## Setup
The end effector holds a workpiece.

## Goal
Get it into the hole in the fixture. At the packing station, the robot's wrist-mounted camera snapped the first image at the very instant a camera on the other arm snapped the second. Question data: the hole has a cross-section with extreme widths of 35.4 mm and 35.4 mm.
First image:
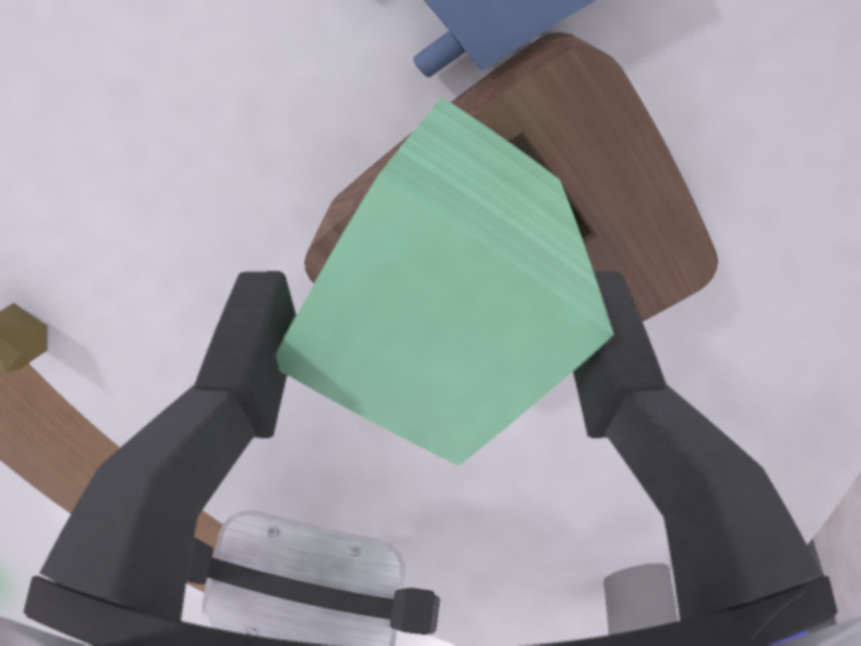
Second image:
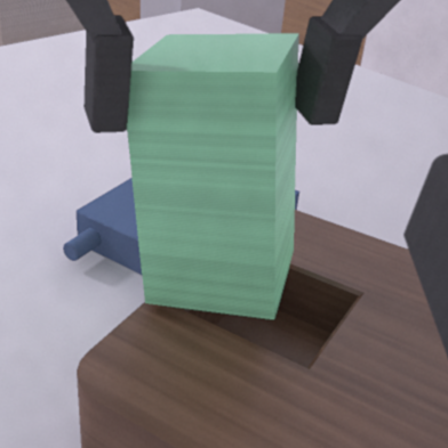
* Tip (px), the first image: (461, 192)
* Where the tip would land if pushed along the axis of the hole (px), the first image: (461, 187)
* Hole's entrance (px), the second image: (275, 301)
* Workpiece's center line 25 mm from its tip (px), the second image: (220, 196)
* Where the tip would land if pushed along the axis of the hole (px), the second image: (221, 284)
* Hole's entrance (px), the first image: (505, 223)
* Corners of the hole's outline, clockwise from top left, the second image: (187, 309), (250, 249), (359, 293), (307, 365)
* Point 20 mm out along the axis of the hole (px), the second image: (285, 242)
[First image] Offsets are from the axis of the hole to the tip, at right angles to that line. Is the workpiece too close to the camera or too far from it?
Too close
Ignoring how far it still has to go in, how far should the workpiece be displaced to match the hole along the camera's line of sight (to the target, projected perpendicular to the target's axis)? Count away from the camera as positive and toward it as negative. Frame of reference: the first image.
+12.0 mm
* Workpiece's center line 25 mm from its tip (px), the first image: (452, 232)
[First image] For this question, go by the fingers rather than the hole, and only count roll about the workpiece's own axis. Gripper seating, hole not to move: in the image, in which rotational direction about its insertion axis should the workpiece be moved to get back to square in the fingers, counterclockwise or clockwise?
Counterclockwise
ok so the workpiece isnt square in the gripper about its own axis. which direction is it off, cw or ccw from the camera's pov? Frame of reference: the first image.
cw
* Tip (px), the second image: (222, 275)
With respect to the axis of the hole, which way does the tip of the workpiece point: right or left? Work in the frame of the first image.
Right
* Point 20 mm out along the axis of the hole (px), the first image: (512, 265)
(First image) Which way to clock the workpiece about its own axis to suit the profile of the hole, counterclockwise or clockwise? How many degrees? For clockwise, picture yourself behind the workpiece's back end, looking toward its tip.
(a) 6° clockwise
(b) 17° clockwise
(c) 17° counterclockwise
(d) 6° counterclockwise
b
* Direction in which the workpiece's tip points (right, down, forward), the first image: [0.13, -0.58, 0.81]
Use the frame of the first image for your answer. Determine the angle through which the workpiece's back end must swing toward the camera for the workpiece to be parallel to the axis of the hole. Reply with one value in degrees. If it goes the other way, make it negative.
-7
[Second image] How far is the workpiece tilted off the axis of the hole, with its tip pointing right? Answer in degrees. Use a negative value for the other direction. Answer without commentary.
+7
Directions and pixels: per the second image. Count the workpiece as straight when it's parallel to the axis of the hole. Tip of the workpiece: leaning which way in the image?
Right
